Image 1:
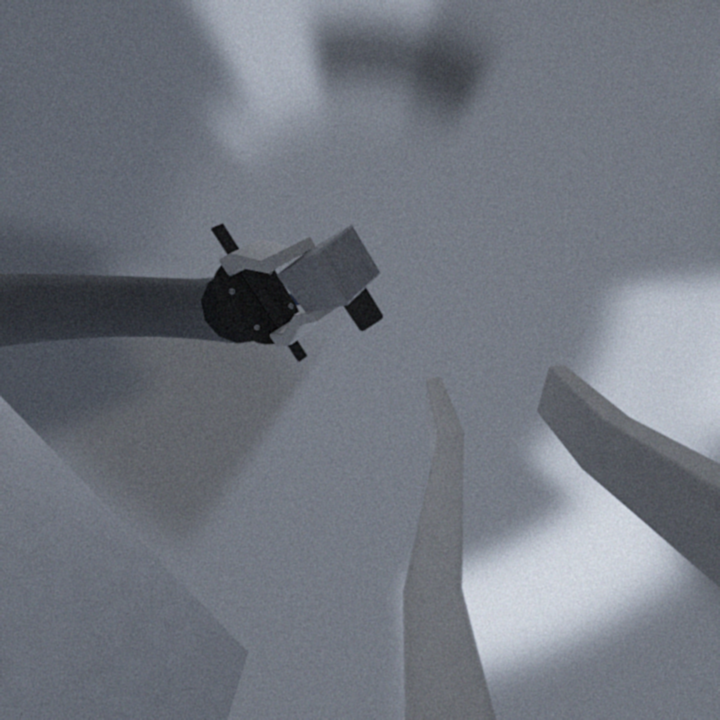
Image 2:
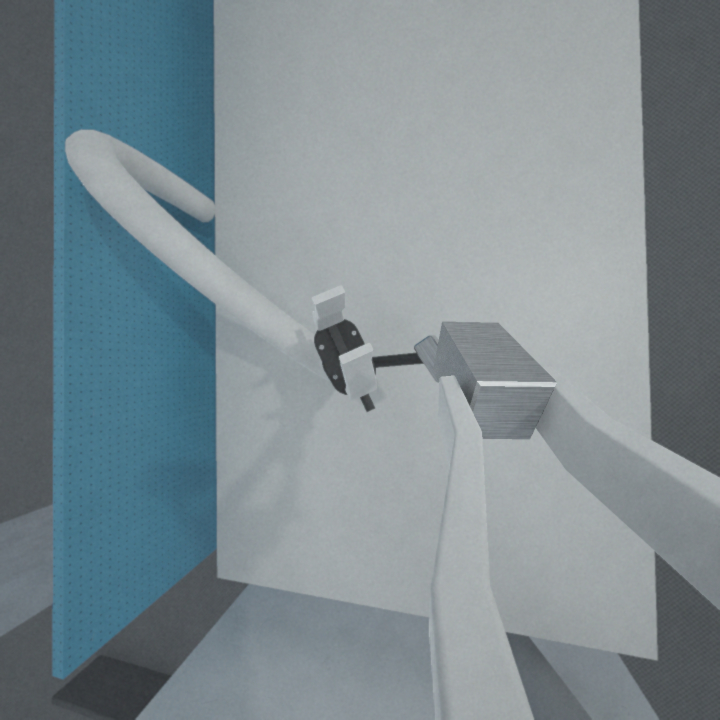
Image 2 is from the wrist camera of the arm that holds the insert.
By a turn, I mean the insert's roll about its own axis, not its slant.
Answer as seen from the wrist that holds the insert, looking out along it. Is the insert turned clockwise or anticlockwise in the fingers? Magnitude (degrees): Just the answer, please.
7.9° clockwise
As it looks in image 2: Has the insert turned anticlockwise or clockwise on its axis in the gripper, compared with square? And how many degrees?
7.9° clockwise
